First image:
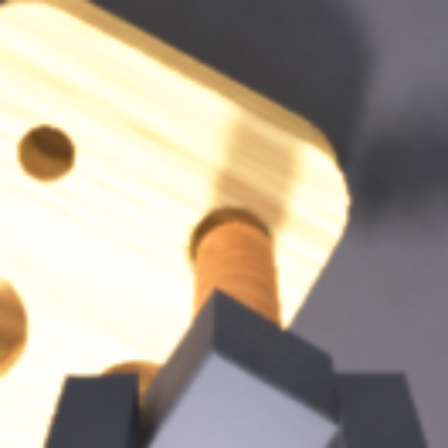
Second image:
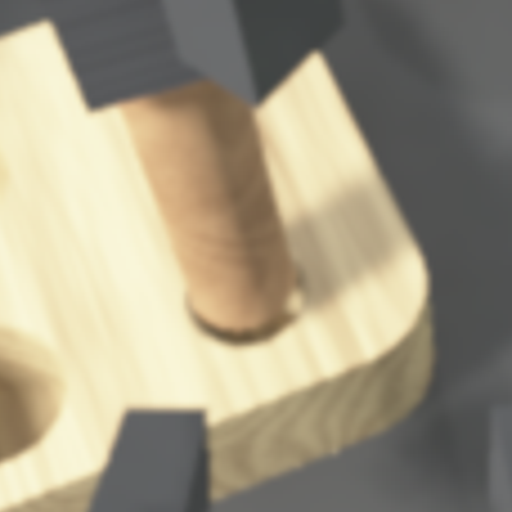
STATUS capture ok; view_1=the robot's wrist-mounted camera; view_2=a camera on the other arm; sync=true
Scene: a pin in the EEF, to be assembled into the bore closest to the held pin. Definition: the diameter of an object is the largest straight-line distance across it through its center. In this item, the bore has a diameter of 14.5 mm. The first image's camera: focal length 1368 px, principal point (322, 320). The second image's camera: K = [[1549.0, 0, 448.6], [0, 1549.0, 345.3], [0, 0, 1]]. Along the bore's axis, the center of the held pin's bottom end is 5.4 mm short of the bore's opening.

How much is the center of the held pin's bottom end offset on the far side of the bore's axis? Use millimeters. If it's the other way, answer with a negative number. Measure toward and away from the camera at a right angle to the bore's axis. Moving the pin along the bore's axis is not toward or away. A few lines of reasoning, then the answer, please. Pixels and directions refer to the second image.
The second image: tip at (242, 281), bore at (246, 294)
The first image: tip at (236, 261), bore at (230, 248)
Let g be the gap along the axis, d the offset away from the second image's camera, and s the offset to the right in the second image
s ≈ 0.0 mm
In the second image it looks 1.7 mm out along the axis: 0.52 g + 0.86 d = 1.7
In the first image it looks 2.2 mm out along the axis: 0.29 g - 0.52 d - 0.81 s = 2.2
Solving: g = 5.3 mm, d = -1.3 mm
=> -1.3
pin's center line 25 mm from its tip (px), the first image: (236, 309)
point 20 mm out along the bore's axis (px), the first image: (229, 284)
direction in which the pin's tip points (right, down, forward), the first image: [-0.06, -0.34, 0.94]
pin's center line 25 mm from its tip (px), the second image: (207, 171)
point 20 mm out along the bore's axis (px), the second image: (220, 212)
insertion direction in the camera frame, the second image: [0.04, 0.46, 0.88]
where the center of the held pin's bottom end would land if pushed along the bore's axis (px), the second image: (248, 302)
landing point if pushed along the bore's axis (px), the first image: (236, 252)

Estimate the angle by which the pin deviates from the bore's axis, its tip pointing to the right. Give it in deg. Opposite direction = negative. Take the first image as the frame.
0
